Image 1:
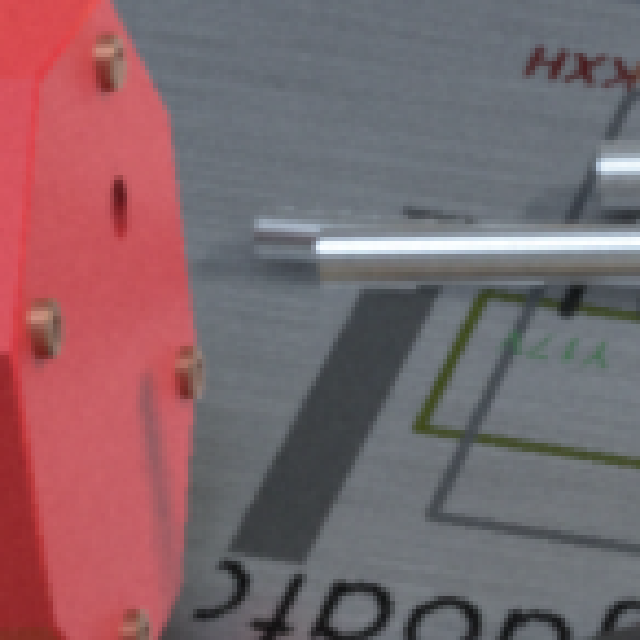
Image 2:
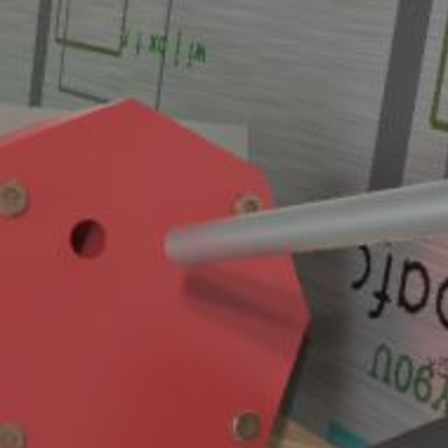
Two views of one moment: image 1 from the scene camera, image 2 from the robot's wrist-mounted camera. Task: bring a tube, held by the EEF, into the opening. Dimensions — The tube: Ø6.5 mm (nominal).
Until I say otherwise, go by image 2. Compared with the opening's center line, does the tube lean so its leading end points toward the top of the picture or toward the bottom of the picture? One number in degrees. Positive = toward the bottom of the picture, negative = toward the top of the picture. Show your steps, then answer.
Leading end at [182, 245]
50 mm back along its center line: [404, 213]
If it were straight, that would be at [384, 239]
The difference has a component of 24.9 px toward the top of the picture
At about 8.09 px/mm, that's 24.9 / 8.09 = 3.1 mm
Its rear end leans asin(3.1 / 50) = 4° that way, so its leading end points toward the bottom of the picture
=> 4
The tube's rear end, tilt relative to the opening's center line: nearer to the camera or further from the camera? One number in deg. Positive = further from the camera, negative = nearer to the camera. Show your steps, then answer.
Leading end at [182, 245]
50 mm back along its center line: [404, 213]
If it were straight, that would be at [384, 239]
The difference has a component of 22.1 px further from the camera
At about 6.29 px/mm, that's 22.1 / 6.29 = 3.5 mm
Its rear end leans asin(3.5 / 50) = 4° that way, so its leading end points nearer to the camera
=> 4
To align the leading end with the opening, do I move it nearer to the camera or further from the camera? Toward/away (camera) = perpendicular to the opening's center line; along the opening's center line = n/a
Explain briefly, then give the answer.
Image 2: leading end at [182, 245], opening at [88, 239]
Image 1: leading end at [321, 257], opening at [119, 207]
Let g be the gap along the axis, d the offset away from image 2's camera, and s the offset downward in image 2
s ≈ 1.6 mm
In image 2 it looks 14.5 mm out along the axis: 0.43 g + 0.9 d - 0.01 s = 14.5
In image 1 it looks 20.4 mm out along the axis: 0.97 g + 0.17 d - 0.16 s = 20.4
Solving: g = 20.2 mm, d = 6.5 mm
=> nearer
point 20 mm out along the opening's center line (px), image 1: [311, 204]
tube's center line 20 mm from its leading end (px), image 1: [512, 254]
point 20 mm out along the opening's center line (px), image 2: [144, 236]
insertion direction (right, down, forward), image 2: [-0.53, -0.01, 0.85]
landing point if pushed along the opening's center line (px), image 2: [123, 247]
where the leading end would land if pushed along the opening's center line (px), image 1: [129, 261]
